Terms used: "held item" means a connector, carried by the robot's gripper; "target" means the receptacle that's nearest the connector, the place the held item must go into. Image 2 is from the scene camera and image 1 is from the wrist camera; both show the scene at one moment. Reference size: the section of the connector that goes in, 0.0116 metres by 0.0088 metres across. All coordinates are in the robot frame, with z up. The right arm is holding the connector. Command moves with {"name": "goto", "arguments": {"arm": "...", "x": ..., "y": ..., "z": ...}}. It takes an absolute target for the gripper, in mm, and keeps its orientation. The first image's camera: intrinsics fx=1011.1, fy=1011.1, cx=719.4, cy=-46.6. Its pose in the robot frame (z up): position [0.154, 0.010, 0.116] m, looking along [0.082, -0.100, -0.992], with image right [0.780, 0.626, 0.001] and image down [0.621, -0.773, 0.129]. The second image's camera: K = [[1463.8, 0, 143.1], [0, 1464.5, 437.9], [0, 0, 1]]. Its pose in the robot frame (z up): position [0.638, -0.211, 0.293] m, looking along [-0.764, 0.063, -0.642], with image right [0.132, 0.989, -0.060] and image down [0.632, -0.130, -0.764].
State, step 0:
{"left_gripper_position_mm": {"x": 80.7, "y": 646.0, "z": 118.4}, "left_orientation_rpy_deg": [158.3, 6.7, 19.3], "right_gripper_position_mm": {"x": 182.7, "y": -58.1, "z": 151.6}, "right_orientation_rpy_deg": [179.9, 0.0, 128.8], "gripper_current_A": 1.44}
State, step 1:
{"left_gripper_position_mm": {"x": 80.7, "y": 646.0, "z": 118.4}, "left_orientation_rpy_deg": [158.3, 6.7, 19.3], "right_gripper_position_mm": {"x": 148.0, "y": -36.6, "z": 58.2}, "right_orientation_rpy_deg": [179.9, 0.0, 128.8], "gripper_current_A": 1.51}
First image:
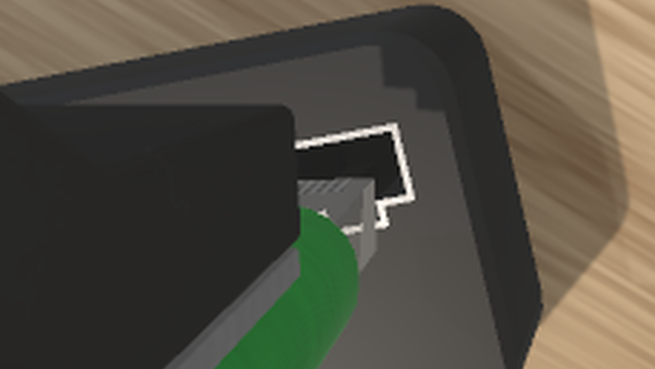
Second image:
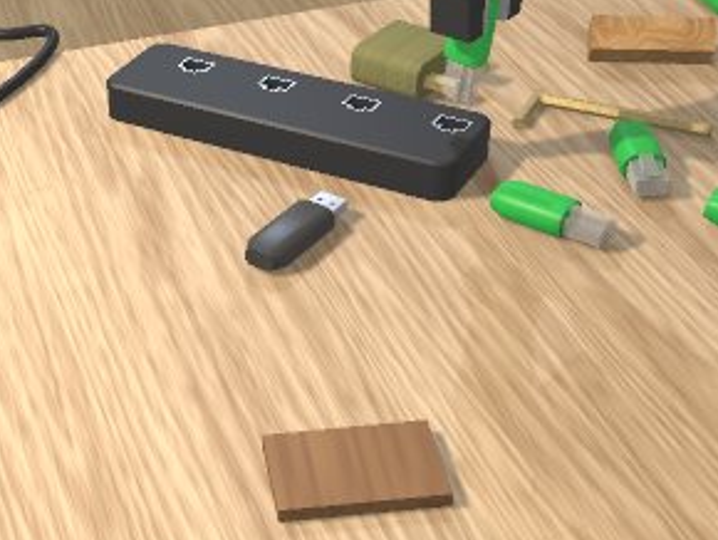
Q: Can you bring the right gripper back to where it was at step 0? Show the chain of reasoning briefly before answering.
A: Now at {"x": 148.0, "y": -36.6, "z": 58.2}
Move by {"x": 34.7, "y": -21.5, "z": 93.4}
x: 148.0 + 34.7 = 182.7
y: -36.6 - 21.5 = -58.1
z: 58.2 + 93.4 = 151.6
Answer: {"name": "goto", "arguments": {"arm": "right", "x": 182.7, "y": -58.1, "z": 151.6}}
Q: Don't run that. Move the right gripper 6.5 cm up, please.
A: {"name": "goto", "arguments": {"arm": "right", "x": 148.0, "y": -36.6, "z": 123.2}}
